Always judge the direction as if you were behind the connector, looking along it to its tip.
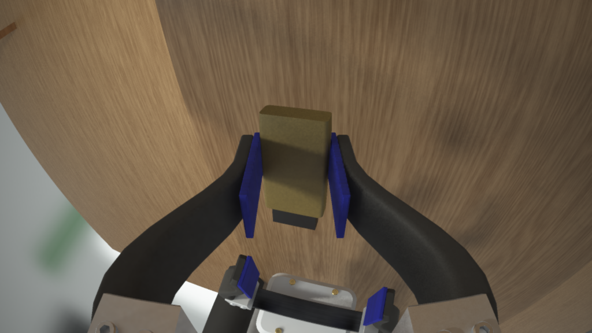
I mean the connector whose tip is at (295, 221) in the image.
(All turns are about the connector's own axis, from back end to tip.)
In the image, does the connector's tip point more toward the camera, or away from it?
away
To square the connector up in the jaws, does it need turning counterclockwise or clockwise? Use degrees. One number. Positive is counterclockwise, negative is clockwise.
+16
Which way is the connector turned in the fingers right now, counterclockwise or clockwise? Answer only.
clockwise
